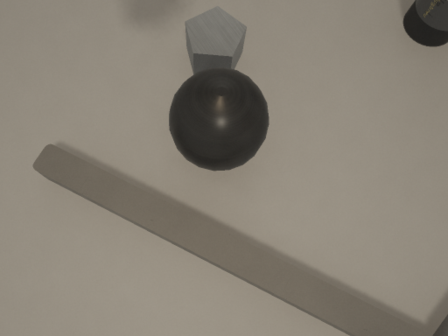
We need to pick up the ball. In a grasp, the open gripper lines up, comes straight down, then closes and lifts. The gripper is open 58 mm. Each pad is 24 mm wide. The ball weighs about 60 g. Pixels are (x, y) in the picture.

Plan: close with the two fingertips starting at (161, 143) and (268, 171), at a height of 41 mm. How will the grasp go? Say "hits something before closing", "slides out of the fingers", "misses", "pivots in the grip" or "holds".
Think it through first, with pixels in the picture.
Way in: clear.
The fingers overlap it by 11 mm from their tips.
They meet a corner or a slope.
That's too steep for friction to hold.
Answer: slides out of the fingers
